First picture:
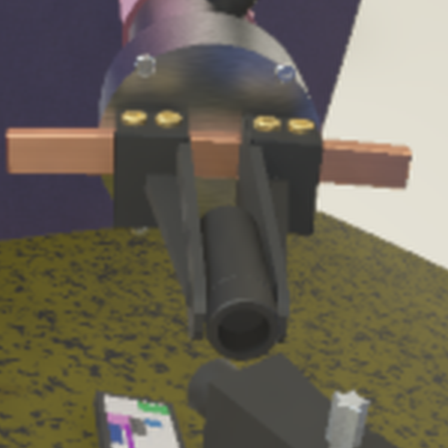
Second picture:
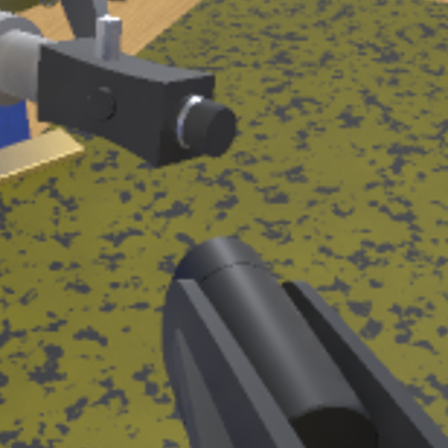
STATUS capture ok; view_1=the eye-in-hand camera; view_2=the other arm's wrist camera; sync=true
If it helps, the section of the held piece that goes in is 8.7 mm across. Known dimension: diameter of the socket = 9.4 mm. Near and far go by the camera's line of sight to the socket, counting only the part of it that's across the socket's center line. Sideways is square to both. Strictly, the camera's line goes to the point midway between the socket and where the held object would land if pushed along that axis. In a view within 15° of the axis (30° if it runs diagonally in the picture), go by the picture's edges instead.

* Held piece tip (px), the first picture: x=209, y=383
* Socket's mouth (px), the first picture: x=244, y=331
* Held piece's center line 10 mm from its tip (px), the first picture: x=253, y=419
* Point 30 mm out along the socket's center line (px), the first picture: x=260, y=435
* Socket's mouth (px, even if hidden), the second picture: x=217, y=280
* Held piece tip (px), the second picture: x=221, y=132
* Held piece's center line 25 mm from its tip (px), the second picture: x=110, y=93
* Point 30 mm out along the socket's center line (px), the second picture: x=165, y=196
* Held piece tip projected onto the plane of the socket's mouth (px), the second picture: x=290, y=210
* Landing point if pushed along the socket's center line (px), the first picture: x=197, y=277
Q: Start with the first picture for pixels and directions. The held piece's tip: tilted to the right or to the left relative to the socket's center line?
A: Left
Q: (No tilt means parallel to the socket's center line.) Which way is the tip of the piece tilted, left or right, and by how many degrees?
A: Left, 34.2 degrees
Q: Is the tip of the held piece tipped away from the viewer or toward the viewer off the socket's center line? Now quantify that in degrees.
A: 7.7° toward
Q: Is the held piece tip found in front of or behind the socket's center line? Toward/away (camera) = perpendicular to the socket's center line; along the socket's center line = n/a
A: In front
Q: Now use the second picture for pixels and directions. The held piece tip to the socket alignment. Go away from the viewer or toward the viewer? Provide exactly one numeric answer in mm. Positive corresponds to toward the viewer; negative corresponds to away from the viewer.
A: -1.9
